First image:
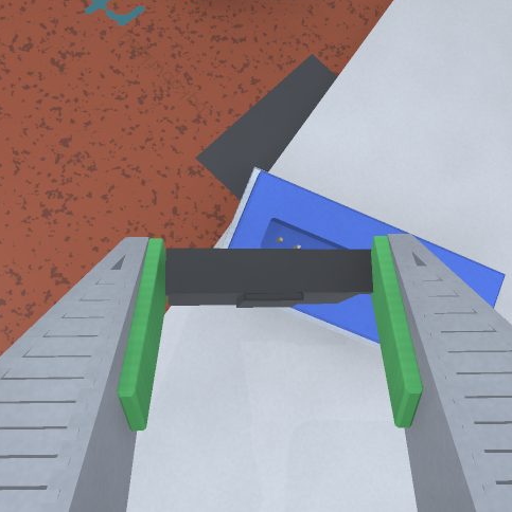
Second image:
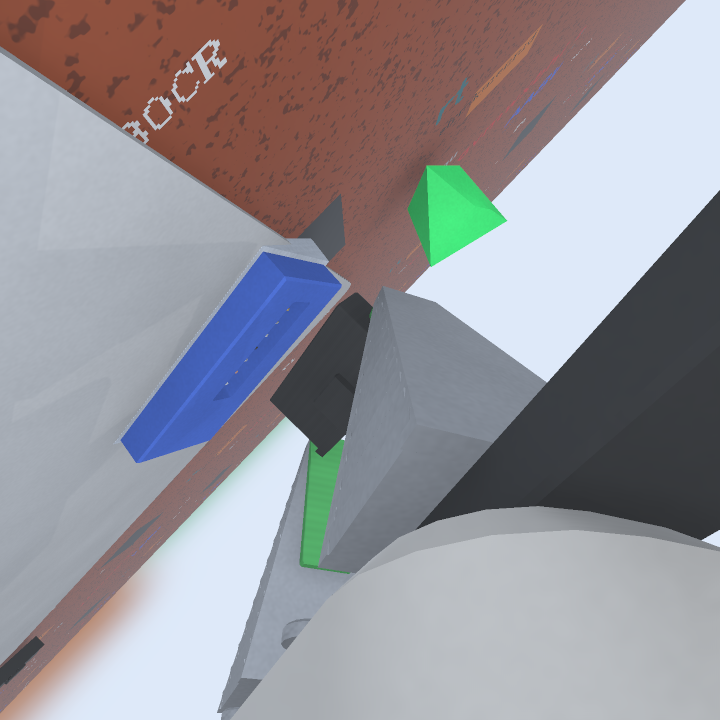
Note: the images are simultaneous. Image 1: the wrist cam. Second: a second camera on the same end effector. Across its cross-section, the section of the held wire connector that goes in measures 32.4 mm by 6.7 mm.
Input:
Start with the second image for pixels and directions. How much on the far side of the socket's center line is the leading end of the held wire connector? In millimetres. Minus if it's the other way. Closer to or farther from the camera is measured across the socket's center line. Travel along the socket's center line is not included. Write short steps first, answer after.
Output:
The second image: leading end at (308,350), socket at (260,353)
The first image: leading end at (255,287), socket at (335,261)
Let g be the gap along the axis, d the offset away from the second image's camera, and s the offset to the right in the second image
s ≈ 8.2 mm
In the second image it looks 5.4 mm out along the axis: 0.93 g + 0.37 d - 0.01 s = 5.4
In the first image it looks -15.3 mm out along the axis: 0.25 g + 0.79 d - 0.56 s = -15.3
Solving: g = 12.9 mm, d = -17.6 mm
Answer: -17.6

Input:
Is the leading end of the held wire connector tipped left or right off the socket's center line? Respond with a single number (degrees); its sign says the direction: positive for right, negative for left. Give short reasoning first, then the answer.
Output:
Leading end at (308,350)
10 mm back along its center line: (345,386)
If it were straight, that would be at (341,388)
The difference has a component of 5.1 px right
At about 5.24 px/mm, that's 5.1 / 5.24 = 1.0 mm
Its rear end leans asin(1.0 / 10) = 6° that way, so its leading end points left
Answer: -6

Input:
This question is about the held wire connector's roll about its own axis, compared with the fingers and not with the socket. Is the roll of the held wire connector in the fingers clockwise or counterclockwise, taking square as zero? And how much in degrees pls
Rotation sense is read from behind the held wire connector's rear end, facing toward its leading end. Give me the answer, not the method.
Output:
2° counterclockwise

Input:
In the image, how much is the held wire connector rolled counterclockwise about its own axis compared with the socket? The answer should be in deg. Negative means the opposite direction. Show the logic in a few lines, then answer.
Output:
Across its leading end, its midline runs from (298,358) to (318,343)
Matched to the socket, that would run from (302,354) to (315,347)
So it's rolled about 23° counterclockwise
Answer: 23

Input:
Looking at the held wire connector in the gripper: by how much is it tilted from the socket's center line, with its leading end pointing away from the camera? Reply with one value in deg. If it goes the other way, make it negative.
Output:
-10

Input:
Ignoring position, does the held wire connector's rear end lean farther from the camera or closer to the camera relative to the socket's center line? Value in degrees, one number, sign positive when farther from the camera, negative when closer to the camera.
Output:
10

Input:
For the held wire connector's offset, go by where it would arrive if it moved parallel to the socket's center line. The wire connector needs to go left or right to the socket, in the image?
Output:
Left

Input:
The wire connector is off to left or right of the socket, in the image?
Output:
Right
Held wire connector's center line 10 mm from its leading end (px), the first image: (265,277)
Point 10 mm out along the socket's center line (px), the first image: (348,260)
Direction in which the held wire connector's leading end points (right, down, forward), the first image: [-0.19, 0.26, 0.95]
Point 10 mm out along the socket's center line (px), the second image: (286,384)
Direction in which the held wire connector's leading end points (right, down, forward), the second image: [-0.72, -0.69, 0.06]
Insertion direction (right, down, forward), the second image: [-0.64, -0.73, 0.23]
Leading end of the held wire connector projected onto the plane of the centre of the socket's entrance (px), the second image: (268,303)
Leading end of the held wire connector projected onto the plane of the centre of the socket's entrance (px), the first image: (249,285)
